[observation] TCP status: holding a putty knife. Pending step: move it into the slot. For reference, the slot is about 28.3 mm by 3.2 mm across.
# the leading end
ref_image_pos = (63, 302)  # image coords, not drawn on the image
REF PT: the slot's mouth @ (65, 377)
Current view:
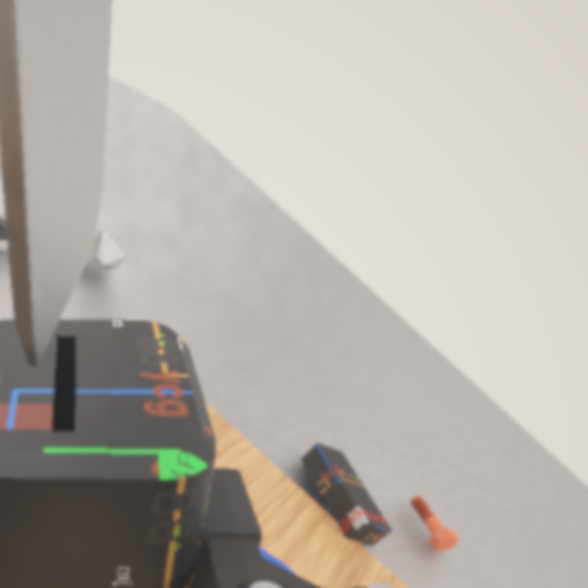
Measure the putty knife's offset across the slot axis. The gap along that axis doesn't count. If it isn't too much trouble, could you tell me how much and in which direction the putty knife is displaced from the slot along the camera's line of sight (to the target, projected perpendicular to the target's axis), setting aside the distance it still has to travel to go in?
5 mm toward the camera
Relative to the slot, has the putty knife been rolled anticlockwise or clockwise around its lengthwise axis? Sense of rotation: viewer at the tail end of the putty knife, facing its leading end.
Clockwise
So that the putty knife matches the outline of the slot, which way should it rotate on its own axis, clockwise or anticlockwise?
Anticlockwise
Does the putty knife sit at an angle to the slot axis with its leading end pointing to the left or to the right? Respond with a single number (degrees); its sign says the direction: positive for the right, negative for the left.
0
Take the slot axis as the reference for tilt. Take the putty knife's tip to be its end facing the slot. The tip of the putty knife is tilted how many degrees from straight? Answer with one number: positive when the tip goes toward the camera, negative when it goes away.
-17°
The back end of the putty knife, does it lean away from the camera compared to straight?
No
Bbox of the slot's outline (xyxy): [50, 335, 76, 431]
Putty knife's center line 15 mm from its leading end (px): (62, 188)
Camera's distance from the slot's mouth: 9.4 cm
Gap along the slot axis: 14 mm
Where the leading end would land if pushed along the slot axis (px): (63, 396)
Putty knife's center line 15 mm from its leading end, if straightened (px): (63, 172)
